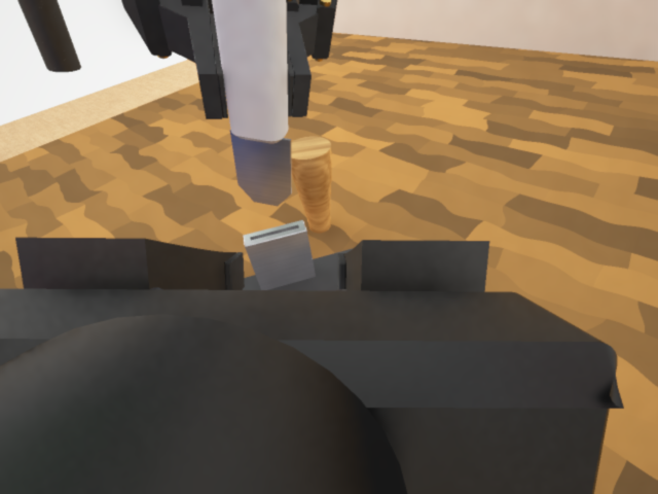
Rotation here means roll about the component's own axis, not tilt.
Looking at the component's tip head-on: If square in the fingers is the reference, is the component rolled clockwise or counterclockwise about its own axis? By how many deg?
27° counterclockwise
